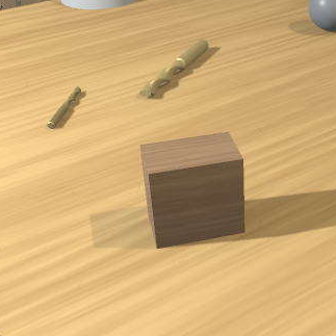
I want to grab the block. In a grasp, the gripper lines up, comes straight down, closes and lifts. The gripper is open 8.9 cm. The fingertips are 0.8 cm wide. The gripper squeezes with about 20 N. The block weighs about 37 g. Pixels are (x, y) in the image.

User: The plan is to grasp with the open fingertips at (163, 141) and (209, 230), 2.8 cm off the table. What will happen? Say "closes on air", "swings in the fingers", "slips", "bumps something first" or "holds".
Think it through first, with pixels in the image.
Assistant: Way in: clear.
The fingers overlap it by 1.8 cm from their tips.
Width at the pads: 2.9 cm
Once gripped, the pads press on it head-on.
Weight: about 37 g
Center of mass: (193, 189), 0.4 cm horizontally from the middle of where it's gripped
The pads can hold that.
Answer: holds
